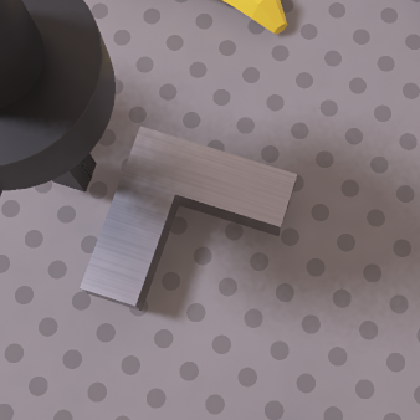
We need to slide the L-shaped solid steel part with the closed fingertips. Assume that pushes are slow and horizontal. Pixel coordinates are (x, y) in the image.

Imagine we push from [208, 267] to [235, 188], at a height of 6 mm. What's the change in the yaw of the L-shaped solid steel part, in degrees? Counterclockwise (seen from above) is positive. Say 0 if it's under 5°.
20
